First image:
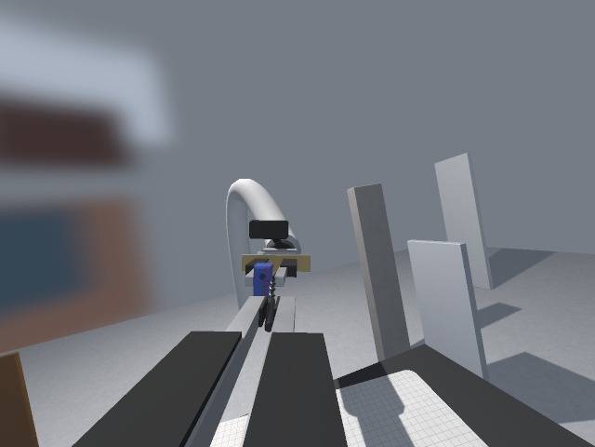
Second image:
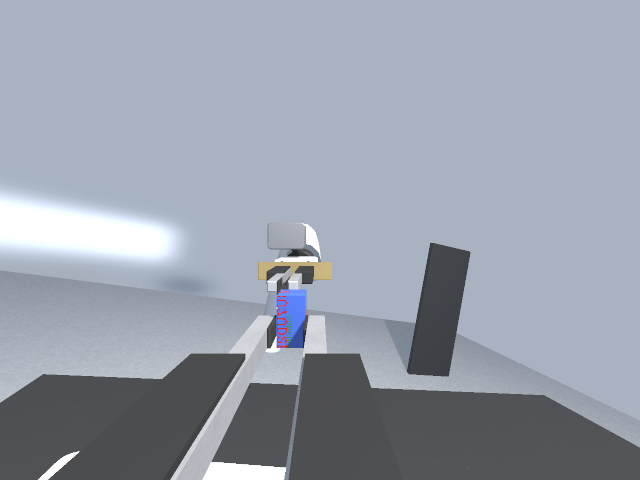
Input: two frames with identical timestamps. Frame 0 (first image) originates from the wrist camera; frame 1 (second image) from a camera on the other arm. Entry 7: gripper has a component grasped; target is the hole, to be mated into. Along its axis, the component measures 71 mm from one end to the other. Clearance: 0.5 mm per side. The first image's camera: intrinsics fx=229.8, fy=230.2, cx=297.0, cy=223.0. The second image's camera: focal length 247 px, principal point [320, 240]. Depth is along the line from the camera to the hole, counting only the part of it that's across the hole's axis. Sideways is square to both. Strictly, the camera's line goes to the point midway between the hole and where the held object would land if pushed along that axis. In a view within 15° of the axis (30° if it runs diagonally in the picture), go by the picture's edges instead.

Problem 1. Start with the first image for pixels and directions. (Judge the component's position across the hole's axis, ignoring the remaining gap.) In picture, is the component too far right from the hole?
Yes

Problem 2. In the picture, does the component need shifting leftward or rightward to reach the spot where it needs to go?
It needs shifting leftward.

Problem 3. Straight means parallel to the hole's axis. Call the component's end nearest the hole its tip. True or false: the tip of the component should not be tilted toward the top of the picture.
True

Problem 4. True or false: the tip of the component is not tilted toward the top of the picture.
False

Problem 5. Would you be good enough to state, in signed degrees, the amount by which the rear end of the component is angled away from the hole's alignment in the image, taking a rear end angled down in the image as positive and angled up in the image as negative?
+5°

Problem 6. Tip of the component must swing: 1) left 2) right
2

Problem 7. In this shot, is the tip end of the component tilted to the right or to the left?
It's tilted to the left.

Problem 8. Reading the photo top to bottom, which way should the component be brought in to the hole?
Toward the bottom

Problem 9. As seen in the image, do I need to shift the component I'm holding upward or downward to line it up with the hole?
downward

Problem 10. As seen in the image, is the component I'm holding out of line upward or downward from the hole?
upward
